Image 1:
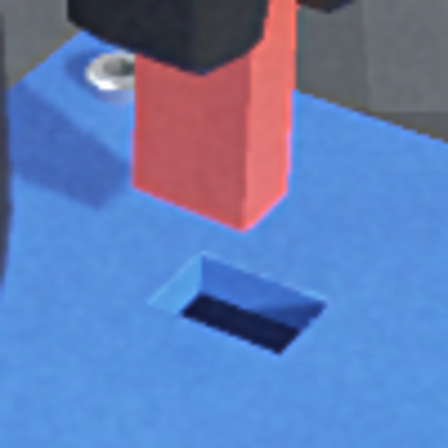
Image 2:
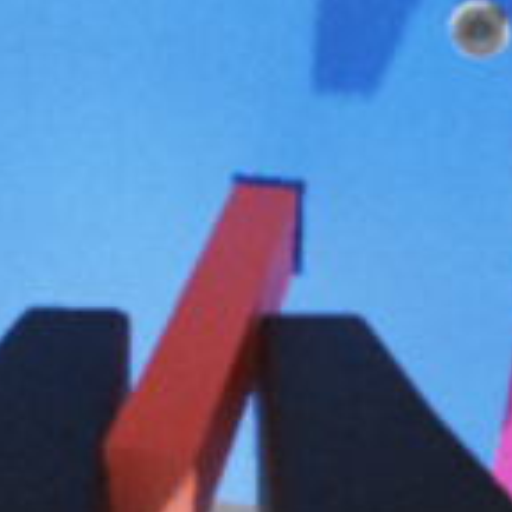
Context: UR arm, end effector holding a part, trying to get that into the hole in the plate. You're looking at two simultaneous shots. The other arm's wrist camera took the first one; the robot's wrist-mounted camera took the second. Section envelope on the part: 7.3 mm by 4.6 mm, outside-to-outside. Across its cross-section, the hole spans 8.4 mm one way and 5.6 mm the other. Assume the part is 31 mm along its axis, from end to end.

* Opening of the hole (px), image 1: (239, 301)
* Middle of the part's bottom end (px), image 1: (209, 190)
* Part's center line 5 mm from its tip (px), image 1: (212, 115)
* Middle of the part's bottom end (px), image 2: (262, 232)
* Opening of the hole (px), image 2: (267, 225)
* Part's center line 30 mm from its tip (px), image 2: (151, 500)
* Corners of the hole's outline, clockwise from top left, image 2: (233, 173), (305, 180), (301, 275), (232, 268)
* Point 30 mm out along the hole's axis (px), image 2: (176, 460)
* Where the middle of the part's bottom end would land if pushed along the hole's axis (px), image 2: (276, 196)
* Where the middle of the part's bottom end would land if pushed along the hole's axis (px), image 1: (206, 280)
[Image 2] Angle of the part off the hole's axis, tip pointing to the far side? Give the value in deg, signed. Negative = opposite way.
-1
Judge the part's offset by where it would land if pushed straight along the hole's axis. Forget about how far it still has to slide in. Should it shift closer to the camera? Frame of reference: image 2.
No
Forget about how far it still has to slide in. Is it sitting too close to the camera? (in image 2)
Yes
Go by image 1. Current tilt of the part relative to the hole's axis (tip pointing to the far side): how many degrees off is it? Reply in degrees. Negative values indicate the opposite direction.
+1
